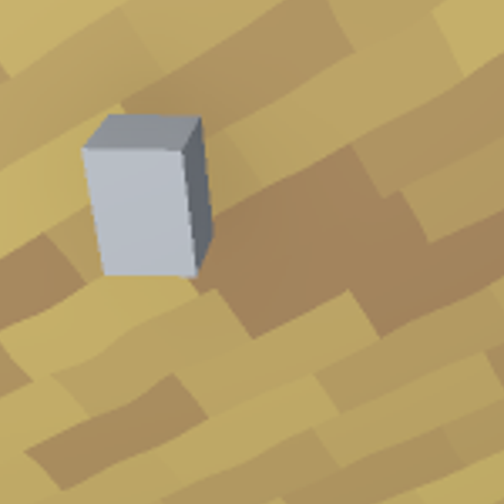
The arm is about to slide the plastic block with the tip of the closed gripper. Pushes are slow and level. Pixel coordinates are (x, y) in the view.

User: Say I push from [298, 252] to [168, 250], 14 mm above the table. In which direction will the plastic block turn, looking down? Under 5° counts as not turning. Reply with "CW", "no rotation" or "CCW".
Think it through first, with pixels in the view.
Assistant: In the view, it goes mostly left.
The center of mass is at [152, 195].
The push's line passes below the center of mass.
Pushing left, below the center of mass, turns it clockwise.
Answer: CW
